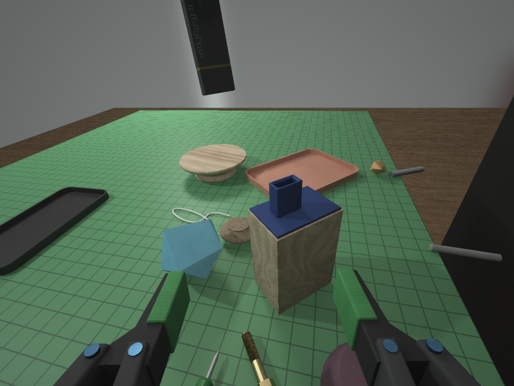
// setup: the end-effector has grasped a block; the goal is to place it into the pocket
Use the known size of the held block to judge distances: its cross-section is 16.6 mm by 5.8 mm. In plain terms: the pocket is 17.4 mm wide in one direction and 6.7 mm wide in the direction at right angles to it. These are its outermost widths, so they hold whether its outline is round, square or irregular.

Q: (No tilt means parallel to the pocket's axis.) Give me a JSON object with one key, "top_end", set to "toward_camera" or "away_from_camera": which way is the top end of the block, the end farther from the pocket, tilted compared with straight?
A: {"top_end": "away_from_camera"}
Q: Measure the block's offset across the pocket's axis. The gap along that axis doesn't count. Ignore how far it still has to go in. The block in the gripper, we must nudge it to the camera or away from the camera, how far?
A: Away from the camera, 19.4 mm.
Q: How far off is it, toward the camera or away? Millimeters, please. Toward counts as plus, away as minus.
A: +19.4 mm
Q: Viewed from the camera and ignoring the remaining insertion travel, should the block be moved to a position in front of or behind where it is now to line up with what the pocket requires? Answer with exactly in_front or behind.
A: behind
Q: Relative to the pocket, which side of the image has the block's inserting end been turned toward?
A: Right
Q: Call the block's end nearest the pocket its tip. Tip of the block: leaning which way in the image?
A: Right
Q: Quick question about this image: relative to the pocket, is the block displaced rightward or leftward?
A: It's displaced leftward.
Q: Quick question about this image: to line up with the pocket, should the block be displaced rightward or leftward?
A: It should be displaced rightward.
